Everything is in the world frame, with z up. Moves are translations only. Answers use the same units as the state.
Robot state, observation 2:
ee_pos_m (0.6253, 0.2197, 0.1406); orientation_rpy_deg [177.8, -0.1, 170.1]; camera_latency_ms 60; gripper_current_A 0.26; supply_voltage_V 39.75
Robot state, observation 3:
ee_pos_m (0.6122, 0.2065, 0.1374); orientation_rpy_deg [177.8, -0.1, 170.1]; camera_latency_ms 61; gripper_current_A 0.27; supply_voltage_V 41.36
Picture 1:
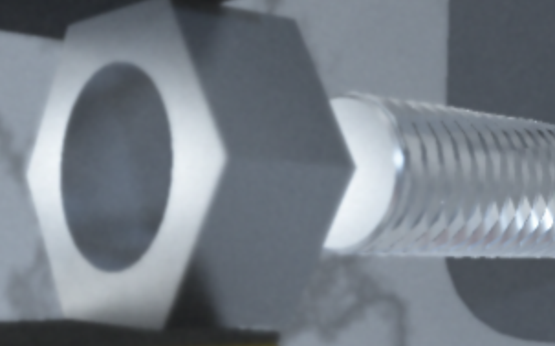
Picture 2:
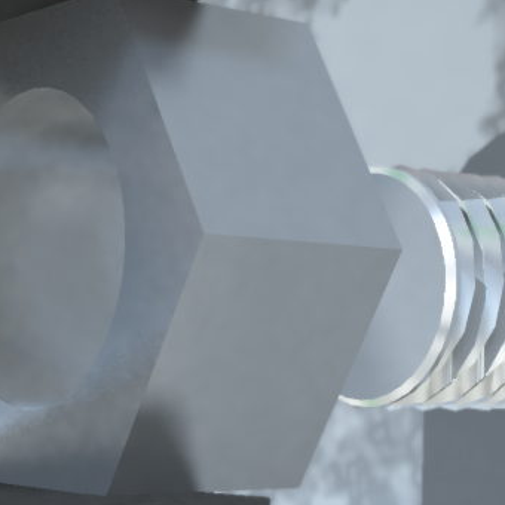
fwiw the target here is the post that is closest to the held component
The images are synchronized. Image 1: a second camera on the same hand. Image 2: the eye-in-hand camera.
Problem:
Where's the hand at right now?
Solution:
(0.6122, 0.2065, 0.1374)
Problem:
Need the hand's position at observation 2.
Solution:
(0.6253, 0.2197, 0.1406)
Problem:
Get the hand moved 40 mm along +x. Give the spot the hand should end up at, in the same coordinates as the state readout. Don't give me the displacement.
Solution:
(0.6522, 0.2065, 0.1374)
